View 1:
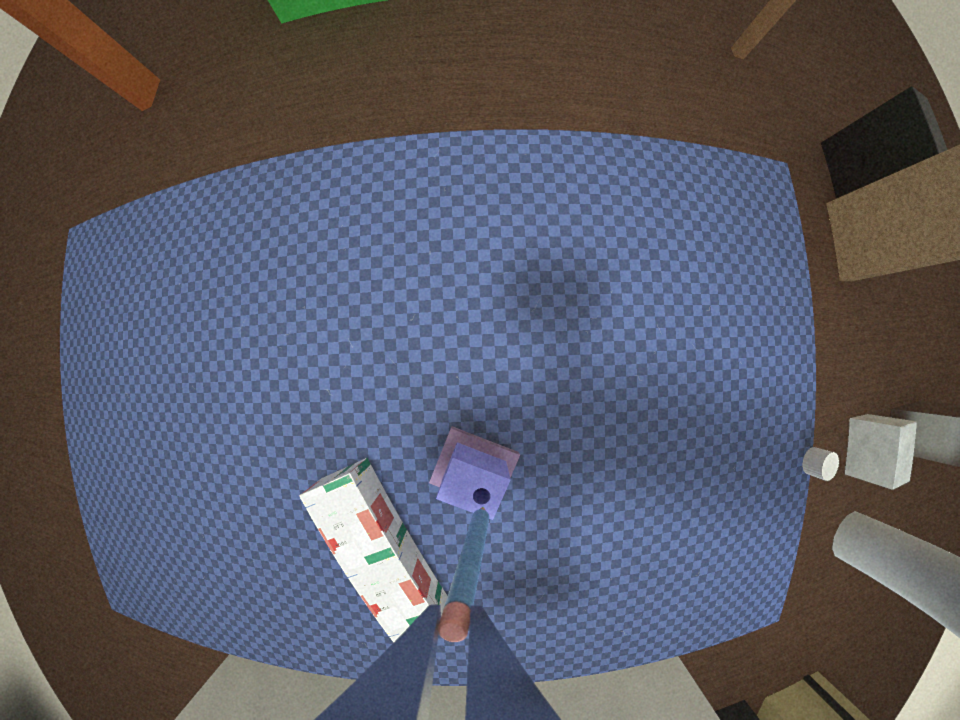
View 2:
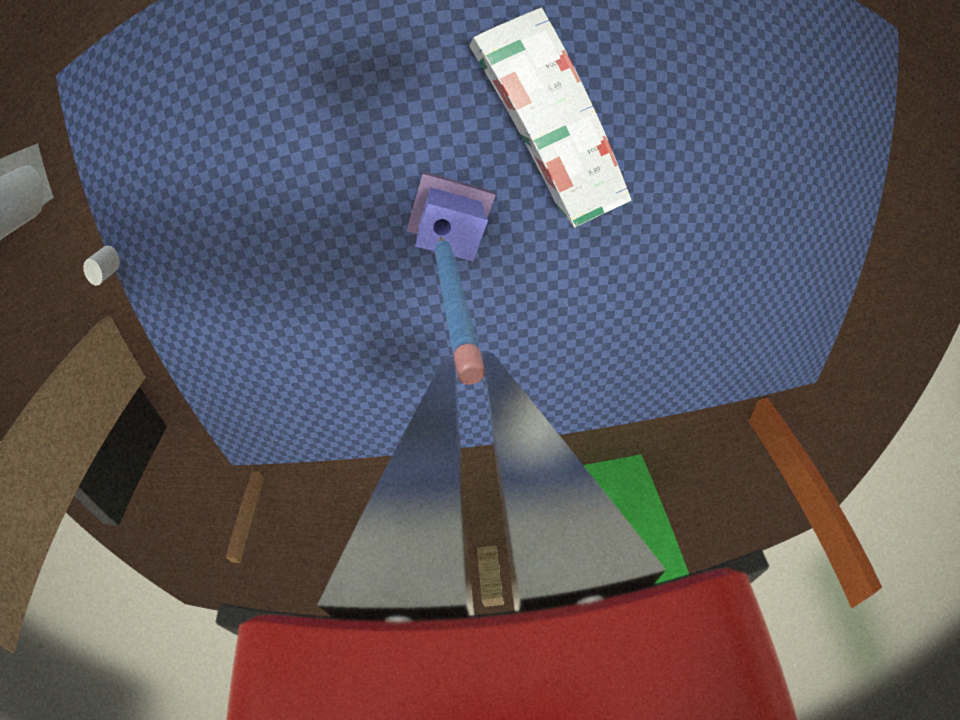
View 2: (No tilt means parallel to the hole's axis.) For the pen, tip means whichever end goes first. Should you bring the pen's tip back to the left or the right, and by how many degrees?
The right, 5°
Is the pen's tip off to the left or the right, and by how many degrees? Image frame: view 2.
The left, 5°
